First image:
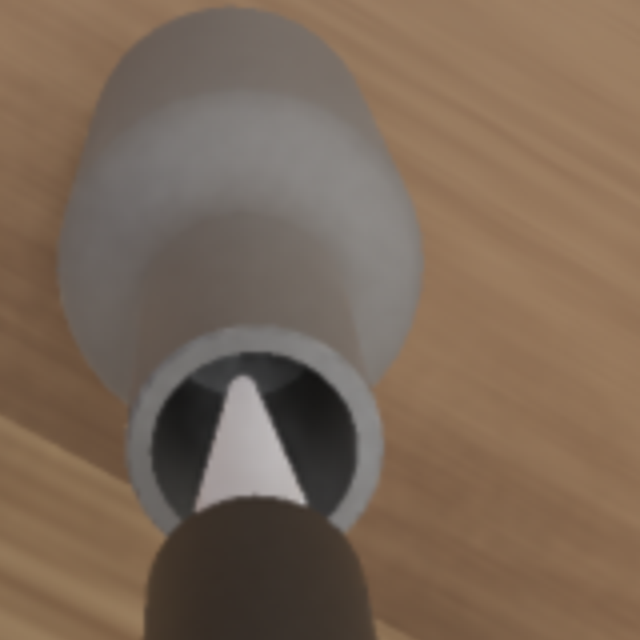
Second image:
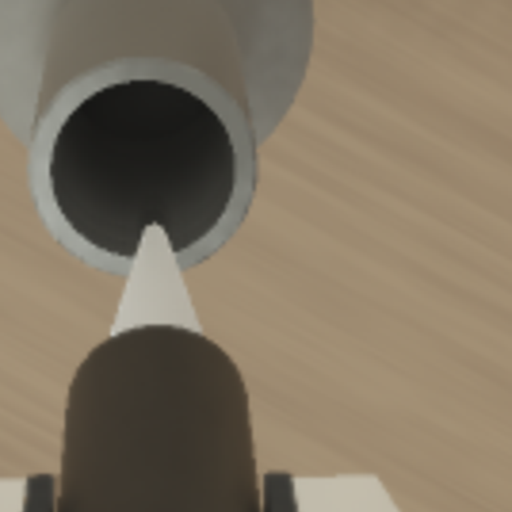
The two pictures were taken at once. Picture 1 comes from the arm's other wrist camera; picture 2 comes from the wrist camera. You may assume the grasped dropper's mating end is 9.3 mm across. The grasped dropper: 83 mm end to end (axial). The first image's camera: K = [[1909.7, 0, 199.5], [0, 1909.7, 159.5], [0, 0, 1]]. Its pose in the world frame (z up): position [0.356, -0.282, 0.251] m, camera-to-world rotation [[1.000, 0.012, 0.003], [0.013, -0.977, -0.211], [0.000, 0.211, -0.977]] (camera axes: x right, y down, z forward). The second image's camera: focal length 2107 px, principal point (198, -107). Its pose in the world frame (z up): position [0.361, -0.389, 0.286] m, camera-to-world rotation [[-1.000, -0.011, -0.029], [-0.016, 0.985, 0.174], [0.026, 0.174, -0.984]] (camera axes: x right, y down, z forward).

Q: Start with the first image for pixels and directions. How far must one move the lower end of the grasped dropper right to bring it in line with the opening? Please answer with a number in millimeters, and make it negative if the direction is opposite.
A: 0.6
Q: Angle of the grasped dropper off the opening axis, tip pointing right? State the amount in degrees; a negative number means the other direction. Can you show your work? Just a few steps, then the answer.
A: Tip at (242, 388)
30 mm back along its center line: (253, 553)
If it were straight, that would be at (253, 553)
The difference has a component of 0.0 px right
At about 16.76 px/mm, that's 0.0 / 16.76 = 0.0 mm
Its back end leans asin(0.0 / 30) = 0° that way
=> 0
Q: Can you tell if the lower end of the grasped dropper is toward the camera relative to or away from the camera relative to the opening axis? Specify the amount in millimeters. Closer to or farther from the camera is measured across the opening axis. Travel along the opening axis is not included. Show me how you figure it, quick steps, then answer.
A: The first image: tip at (242, 388), opening at (254, 451)
The second image: tip at (154, 234), opening at (142, 169)
Let g be the gap along the axis, d the offset away from the first image's camera, and s the offset to the right in the first image
s ≈ -0.6 mm
In the first image it looks -4.7 mm out along the axis: 0.36 g + 0.93 d + 0.01 s = -4.7
In the second image it looks 5.5 mm out along the axis: 0.3 g - 0.95 d + 0.07 s = 5.5
Solving: g = 1.1 mm, d = -5.5 mm
=> toward, 5.5 mm
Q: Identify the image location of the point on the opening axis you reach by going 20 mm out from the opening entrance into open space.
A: (263, 560)
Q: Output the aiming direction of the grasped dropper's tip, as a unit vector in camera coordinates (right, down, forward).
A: [0.00, -0.21, 0.98]
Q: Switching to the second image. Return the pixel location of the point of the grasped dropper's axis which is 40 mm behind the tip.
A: (157, 434)
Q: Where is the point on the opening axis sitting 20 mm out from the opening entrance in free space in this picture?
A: (143, 249)
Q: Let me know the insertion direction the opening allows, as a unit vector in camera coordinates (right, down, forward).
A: [-0.03, -0.17, 0.98]
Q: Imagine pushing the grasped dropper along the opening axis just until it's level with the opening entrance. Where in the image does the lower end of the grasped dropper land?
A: (154, 230)
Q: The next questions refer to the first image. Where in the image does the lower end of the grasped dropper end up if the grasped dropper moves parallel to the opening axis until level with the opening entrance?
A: (242, 383)
